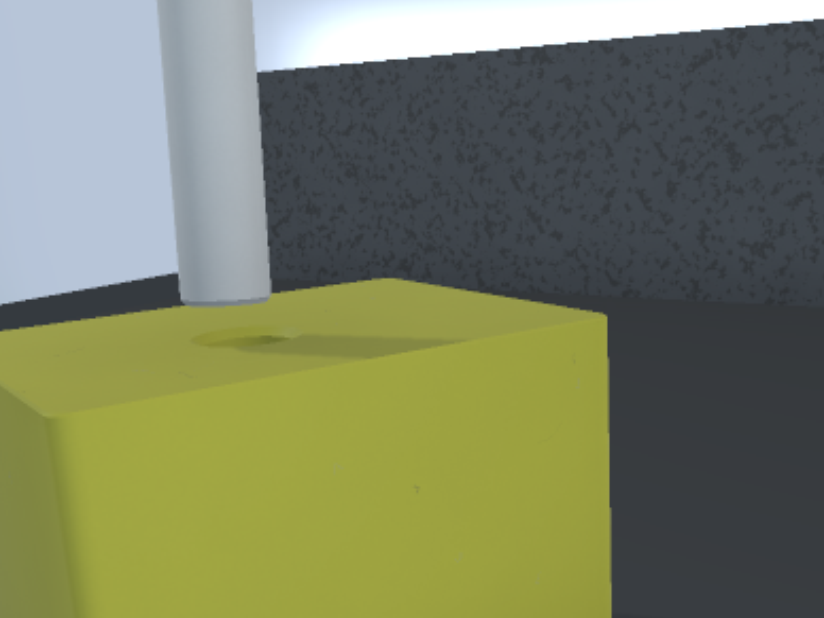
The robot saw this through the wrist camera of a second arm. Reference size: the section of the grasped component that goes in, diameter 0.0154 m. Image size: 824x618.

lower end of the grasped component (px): [226, 302]
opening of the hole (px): [246, 335]
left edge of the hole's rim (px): [199, 340]
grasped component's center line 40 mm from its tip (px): [209, 61]
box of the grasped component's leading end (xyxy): [185, 299, 267, 306]
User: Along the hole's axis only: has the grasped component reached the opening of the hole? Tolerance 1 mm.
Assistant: no
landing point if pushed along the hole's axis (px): [230, 340]
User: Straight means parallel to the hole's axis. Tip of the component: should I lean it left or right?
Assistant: Right.
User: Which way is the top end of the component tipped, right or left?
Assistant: It's tipped right.
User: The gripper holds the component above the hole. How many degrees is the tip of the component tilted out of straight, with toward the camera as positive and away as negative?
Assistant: +4°
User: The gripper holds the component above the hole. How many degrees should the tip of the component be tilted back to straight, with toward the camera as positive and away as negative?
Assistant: -4°
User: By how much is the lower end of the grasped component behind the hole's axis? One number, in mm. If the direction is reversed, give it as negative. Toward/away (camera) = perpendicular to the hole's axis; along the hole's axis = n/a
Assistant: -3.2
